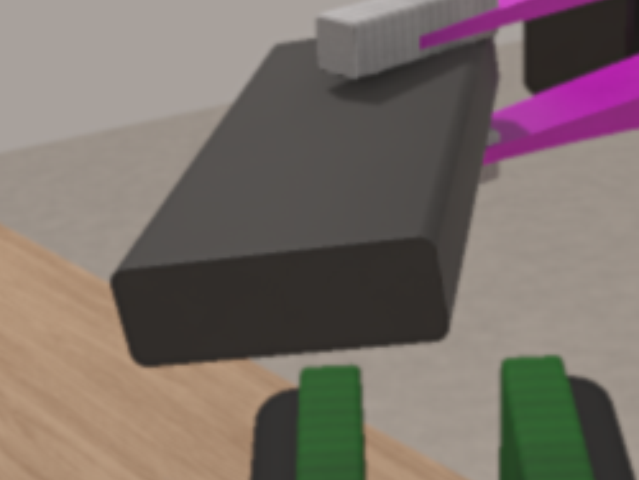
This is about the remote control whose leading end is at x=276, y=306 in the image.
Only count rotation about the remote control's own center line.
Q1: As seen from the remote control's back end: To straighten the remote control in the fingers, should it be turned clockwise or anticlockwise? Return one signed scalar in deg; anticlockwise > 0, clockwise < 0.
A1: 7.1
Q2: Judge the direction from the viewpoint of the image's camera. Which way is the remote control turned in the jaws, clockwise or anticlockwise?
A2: Anticlockwise
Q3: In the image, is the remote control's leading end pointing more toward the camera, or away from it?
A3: Toward
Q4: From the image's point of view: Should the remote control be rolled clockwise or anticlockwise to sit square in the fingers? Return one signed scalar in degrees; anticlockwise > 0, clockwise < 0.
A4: -7.1
